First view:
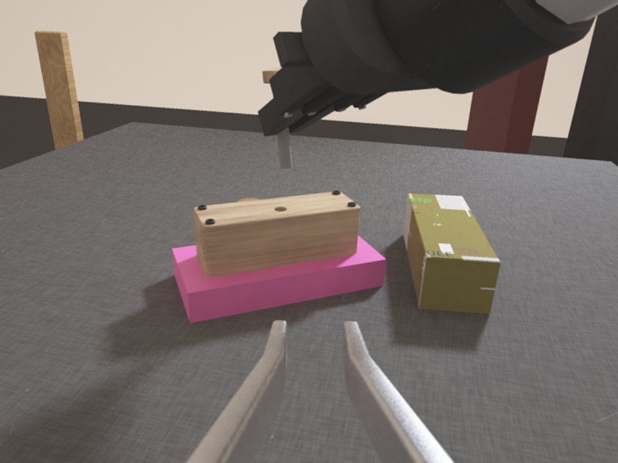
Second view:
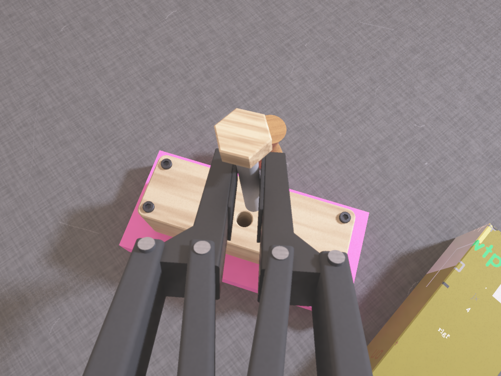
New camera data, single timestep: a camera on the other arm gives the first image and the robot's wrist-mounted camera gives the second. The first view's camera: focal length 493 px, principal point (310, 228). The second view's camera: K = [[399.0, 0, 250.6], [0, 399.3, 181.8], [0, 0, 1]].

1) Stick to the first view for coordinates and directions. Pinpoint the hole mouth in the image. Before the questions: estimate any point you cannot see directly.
(280, 209)
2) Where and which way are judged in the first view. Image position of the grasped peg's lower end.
(286, 166)
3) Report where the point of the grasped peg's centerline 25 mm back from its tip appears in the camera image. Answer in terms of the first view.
(282, 128)
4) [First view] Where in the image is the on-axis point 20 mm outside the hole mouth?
(280, 180)
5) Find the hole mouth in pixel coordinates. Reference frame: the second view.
(244, 219)
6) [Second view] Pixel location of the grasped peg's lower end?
(253, 203)
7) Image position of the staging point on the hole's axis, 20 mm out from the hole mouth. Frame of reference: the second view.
(244, 208)
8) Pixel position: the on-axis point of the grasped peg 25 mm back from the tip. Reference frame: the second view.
(250, 180)
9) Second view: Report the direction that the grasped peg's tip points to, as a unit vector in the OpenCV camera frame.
[0.06, 0.41, 0.91]
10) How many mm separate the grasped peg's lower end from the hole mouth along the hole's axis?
28.5 mm
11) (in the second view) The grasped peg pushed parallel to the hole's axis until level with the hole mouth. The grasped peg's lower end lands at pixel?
(252, 219)
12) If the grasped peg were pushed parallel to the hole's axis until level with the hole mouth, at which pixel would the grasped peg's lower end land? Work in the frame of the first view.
(285, 207)
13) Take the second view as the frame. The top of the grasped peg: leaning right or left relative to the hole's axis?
left
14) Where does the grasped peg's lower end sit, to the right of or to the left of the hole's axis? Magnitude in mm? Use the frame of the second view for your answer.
4.3 mm right
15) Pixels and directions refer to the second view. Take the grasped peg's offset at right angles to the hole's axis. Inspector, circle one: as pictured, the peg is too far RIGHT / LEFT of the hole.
Right
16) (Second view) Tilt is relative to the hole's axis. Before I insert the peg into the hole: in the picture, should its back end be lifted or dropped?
Dropped
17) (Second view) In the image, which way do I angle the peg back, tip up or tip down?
Tip up
